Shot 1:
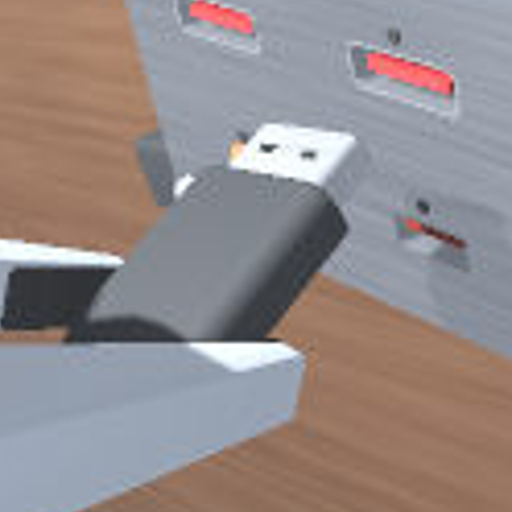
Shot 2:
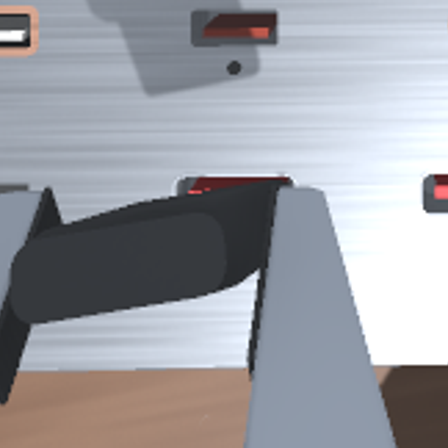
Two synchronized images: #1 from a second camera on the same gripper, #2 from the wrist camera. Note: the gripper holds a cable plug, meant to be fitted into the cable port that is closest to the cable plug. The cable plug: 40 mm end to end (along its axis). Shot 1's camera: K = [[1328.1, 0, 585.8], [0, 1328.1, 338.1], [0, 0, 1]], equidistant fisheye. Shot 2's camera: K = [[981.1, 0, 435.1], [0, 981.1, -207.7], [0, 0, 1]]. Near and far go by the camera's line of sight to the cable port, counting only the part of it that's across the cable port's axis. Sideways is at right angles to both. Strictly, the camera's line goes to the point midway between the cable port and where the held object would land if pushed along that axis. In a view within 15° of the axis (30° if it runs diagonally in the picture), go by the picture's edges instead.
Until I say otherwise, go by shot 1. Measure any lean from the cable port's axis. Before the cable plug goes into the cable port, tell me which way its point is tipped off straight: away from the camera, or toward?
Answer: Toward
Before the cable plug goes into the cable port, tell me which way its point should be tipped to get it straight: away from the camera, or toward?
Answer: Away
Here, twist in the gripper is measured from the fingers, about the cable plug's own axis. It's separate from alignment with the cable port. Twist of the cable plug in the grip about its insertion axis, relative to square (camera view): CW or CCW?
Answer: CCW
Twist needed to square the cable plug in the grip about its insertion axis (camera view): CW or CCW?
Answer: CW
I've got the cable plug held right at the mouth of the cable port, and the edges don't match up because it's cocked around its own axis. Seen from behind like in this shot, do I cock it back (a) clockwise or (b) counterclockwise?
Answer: a
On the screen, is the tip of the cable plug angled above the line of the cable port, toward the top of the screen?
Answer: Yes
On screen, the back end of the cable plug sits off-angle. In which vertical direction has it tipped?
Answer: Down
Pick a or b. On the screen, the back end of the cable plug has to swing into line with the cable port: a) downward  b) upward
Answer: b
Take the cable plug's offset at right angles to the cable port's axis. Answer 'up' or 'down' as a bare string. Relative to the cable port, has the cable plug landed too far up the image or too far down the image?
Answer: down
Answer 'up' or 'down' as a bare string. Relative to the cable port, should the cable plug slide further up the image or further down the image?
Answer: up
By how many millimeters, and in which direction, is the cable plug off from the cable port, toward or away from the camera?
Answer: 3 mm away from the camera
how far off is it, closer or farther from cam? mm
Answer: farther, 3 mm
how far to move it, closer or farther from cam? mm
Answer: closer, 3 mm
